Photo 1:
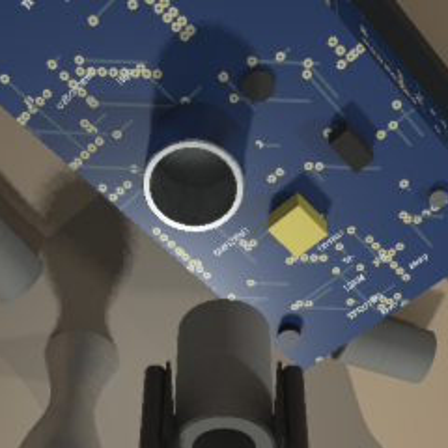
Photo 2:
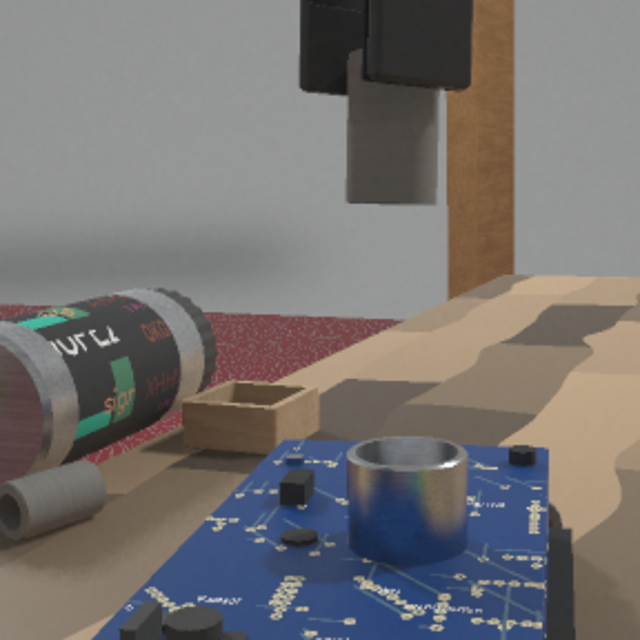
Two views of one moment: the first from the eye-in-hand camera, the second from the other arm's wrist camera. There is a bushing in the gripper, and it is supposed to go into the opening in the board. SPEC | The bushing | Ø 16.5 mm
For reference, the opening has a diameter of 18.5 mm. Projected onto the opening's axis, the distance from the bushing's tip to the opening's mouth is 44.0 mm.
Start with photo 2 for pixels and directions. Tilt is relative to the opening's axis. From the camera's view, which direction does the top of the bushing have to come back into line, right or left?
Left

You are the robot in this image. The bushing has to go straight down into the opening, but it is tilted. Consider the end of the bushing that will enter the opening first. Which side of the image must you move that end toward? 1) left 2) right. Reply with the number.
2

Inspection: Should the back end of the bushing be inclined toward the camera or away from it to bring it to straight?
The back end should be inclined 4° toward the camera.

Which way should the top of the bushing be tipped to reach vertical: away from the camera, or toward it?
toward

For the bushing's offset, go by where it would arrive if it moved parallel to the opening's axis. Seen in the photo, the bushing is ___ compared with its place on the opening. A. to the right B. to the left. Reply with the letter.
B

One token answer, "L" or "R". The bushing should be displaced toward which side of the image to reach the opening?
R

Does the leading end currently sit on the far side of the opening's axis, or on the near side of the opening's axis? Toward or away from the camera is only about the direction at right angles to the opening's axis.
Far side

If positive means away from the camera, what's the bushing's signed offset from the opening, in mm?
+8.2 mm
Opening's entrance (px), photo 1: [193, 188]
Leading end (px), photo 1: [223, 334]
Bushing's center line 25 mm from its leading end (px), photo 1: [223, 440]
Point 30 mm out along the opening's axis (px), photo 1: [184, 271]
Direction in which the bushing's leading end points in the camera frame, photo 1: [0.00, -0.76, 0.65]
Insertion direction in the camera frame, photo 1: [0.03, -0.72, 0.70]
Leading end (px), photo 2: [391, 203]
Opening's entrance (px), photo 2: [406, 451]
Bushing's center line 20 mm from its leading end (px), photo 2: [393, 92]
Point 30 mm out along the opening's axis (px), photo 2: [403, 285]
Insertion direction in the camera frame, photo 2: [0.02, 0.99, 0.13]
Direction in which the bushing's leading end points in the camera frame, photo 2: [-0.02, 1.00, 0.06]
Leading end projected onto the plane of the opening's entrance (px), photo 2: [395, 439]
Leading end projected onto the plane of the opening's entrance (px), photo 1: [229, 203]

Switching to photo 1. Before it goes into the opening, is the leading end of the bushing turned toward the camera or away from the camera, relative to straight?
toward

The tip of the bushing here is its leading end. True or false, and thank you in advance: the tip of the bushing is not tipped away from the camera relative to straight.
True
